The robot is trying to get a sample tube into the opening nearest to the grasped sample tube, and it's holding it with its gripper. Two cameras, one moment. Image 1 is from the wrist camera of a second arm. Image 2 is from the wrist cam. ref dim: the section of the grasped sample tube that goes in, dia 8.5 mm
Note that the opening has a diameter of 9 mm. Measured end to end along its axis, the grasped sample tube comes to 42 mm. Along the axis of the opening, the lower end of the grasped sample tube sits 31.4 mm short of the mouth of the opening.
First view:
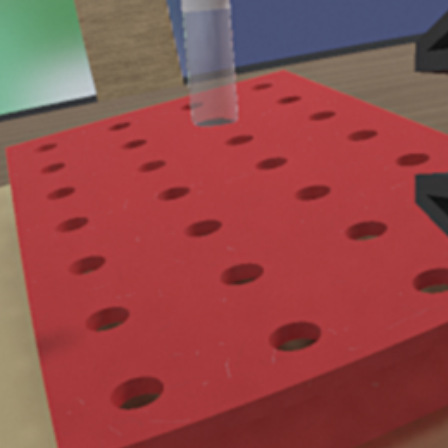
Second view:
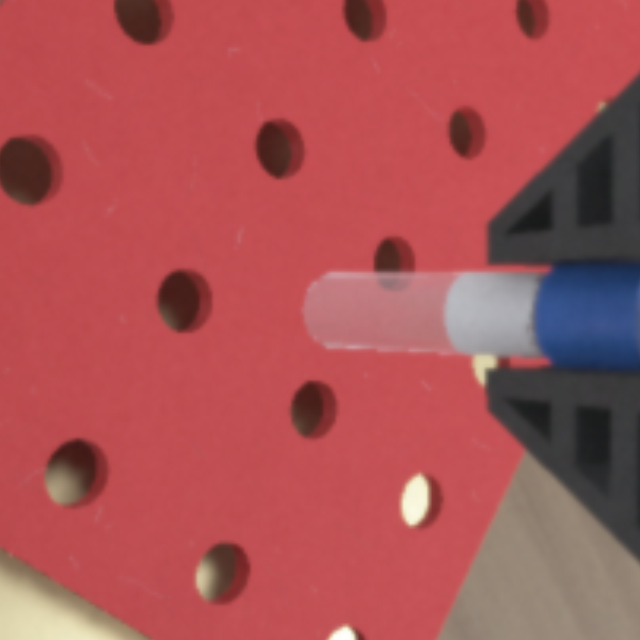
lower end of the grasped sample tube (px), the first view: (215, 122)
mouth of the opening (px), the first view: (241, 274)
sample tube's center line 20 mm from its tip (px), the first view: (206, 13)
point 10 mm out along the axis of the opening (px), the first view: (230, 228)
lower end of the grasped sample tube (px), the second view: (325, 310)
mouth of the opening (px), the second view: (185, 300)
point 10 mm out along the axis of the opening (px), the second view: (223, 300)
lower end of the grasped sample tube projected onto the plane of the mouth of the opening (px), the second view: (189, 311)
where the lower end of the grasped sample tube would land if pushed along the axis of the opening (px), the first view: (249, 273)
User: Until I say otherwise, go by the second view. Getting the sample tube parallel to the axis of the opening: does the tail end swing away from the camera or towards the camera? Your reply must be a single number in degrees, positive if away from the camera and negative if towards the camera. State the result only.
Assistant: -10
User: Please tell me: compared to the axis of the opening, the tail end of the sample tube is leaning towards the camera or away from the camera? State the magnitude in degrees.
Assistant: away, 10 degrees
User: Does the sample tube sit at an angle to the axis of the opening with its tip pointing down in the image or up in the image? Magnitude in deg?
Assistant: up, 1 degree
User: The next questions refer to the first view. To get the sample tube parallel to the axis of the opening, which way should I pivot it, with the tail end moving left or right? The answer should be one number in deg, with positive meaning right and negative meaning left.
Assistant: -7
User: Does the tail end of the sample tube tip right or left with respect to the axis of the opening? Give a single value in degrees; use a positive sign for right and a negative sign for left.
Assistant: 7
